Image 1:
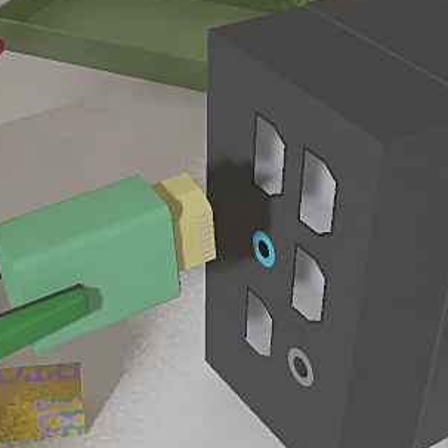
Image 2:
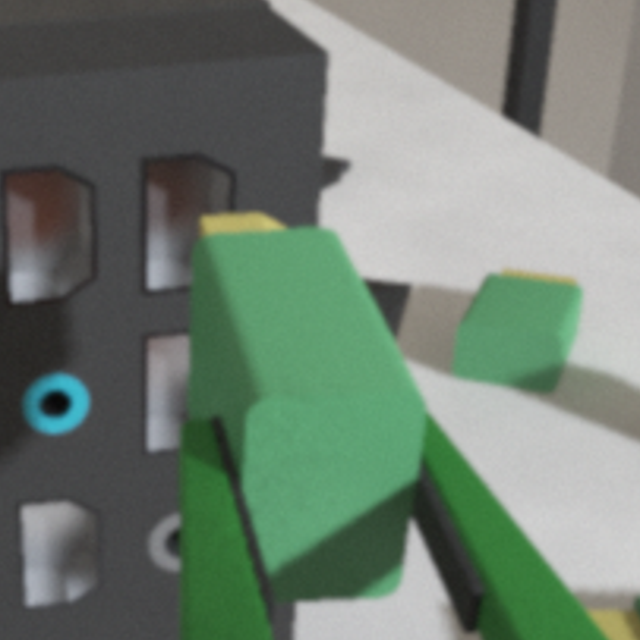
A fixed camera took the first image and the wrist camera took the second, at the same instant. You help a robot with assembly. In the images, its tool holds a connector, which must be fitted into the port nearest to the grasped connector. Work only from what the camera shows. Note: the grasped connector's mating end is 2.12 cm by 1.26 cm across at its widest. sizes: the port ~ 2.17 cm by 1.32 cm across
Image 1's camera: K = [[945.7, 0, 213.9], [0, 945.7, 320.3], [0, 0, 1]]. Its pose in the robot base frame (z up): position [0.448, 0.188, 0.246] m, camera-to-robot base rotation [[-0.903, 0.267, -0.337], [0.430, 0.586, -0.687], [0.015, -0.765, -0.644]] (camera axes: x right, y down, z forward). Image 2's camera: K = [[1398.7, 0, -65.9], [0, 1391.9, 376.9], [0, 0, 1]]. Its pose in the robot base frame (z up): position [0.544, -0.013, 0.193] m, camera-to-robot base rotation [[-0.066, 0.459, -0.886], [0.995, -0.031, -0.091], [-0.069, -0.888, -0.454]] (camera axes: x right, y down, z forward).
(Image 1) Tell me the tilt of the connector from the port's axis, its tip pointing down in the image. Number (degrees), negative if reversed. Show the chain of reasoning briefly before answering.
Tip at (202, 220)
30 mm back along its center line: (90, 262)
If it were straight, that would be at (93, 258)
The difference has a component of 2.7 px down in the image
At about 4.29 px/mm, that's 2.7 / 4.29 = 0.6 mm
Its rear end leans asin(0.6 / 30) = 1° that way, so its tip points up in the image
Answer: -1
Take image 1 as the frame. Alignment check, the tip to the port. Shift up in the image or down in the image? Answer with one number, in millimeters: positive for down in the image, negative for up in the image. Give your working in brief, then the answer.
Tip at (202, 220), port at (317, 196)
Gap along the axis ≈ 36.0 mm
Pushed straight in, it lands at (318, 180)
Its miss has a component of 15.2 px up in the image
Scale that way ≈ 3.81 px/mm
Offset = 15.2 / 3.81 = 4.0 mm
Answer: 4.0
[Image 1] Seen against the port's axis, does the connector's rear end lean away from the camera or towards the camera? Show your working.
If it were straight, the connector would be seen about 64° from end-on
It's seen about 70° from end-on
Its rear end leans 70 - 64 = 6° away from the camera, so its tip points towards the camera
Answer: away
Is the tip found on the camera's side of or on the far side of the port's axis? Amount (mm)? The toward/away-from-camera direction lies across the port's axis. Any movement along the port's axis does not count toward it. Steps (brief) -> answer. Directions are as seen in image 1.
Image 1: tip at (202, 220), port at (317, 196)
Image 2: tip at (244, 283), port at (187, 223)
Let g be the gap along the axis, d the offset away from image 1's camera, and s the offset downward in image 1
s ≈ -4.0 mm
In image 1 it looks 28.4 mm out along the axis: 0.83 g + 0.55 d + 0.01 s = 28.4
In image 2 it looks 2.2 mm across the axis (right is positive): -0.99 d + 0.16 s = 2.2
Solving: g = 36.2 mm, d = -2.9 mm
Answer: camera's side, 2.9 mm
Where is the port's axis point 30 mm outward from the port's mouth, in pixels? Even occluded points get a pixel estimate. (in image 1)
(222, 230)
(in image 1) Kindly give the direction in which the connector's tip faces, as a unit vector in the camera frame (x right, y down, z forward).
[0.88, -0.36, 0.31]
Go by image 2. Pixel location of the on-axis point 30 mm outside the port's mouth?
(234, 298)
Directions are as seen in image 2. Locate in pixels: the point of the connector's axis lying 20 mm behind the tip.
(273, 359)
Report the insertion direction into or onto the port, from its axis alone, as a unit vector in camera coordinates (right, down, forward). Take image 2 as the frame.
[-0.06, -0.45, 0.89]
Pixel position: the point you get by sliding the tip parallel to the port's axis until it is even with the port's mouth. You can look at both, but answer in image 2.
(186, 195)
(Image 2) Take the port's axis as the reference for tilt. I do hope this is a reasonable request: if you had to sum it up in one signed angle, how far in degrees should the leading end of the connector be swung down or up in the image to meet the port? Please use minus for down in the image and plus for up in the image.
-5°
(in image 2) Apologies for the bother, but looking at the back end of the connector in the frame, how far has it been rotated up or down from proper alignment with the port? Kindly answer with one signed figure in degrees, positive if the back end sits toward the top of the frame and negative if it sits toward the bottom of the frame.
-5°
